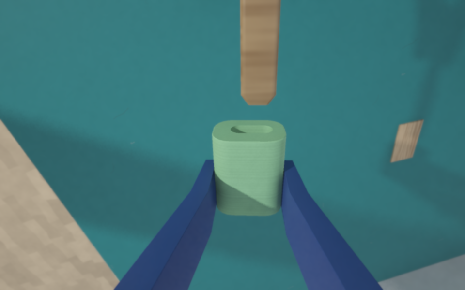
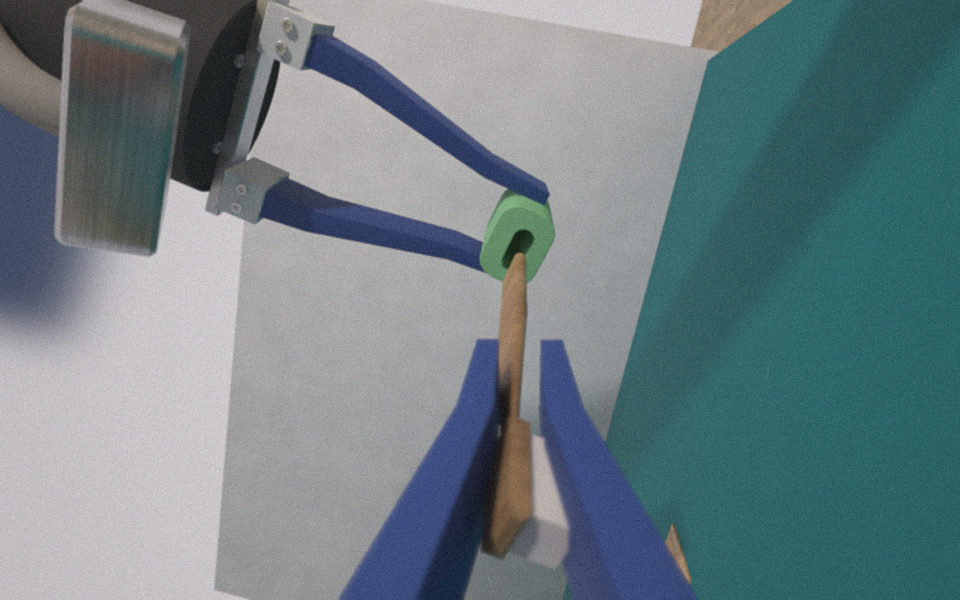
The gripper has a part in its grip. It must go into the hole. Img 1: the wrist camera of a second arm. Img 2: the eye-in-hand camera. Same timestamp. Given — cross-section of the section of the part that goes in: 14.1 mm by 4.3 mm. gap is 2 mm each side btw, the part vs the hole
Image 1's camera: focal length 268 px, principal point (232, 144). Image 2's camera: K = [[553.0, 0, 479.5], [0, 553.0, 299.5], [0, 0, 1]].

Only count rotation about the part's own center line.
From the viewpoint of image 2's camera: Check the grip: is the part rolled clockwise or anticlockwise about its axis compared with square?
clockwise
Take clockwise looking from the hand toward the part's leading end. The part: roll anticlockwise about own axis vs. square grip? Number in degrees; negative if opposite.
-25
